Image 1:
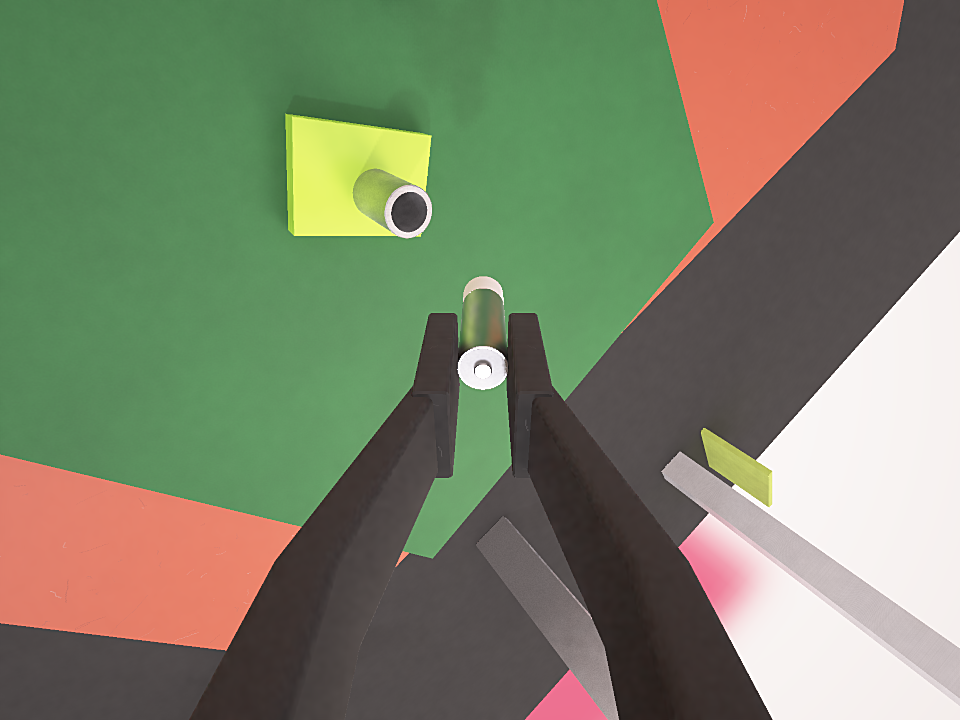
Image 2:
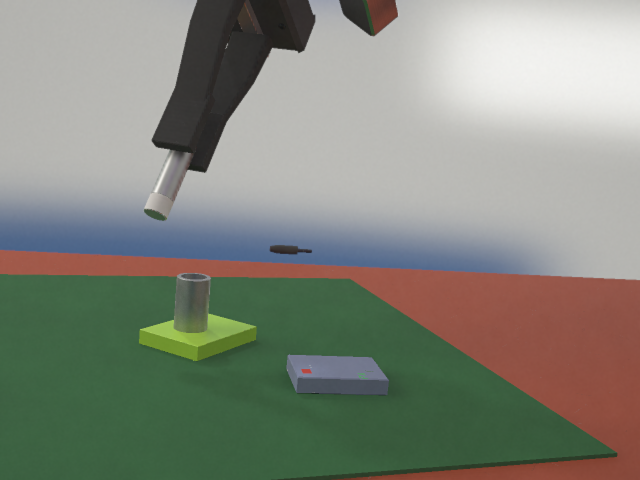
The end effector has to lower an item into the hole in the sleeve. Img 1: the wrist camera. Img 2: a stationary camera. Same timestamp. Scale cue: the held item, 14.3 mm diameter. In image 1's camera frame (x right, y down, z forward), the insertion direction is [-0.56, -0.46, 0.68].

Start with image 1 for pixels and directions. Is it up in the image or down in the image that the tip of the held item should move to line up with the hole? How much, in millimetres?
11.6 mm up
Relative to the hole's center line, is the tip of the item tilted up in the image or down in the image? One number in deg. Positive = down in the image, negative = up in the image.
-19
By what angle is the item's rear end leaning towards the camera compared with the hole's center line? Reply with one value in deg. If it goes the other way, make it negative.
29
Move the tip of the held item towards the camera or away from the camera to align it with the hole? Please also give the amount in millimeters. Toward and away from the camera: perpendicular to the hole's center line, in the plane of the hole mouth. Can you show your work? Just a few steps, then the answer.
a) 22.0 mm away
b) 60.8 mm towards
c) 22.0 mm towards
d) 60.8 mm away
Image 1: tip at (483, 294), hole at (409, 212)
Image 2: tip at (154, 215), hole at (194, 276)
Let g be the gap along the axis, d the offset away from image 1's camera, and s the offset downward in image 1
s ≈ 11.6 mm
In image 1 it looks 35.7 mm out along the axis: 0.5 g + 0.86 d - 0.05 s = 35.7
In image 2 it looks 34.0 mm out along the axis: 0.97 g - 0.1 d + 0.21 s = 34.0
Solving: g = 34.8 mm, d = 22.0 mm
So: c
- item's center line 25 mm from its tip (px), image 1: (483, 326)
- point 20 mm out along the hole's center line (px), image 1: (435, 226)
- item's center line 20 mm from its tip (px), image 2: (167, 185)
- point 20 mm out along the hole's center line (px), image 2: (196, 243)
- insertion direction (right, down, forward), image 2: [-0.09, 0.98, 0.18]
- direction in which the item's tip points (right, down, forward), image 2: [-0.30, 0.88, -0.37]
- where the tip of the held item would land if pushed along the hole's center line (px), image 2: (151, 273)
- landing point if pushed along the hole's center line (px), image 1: (436, 263)
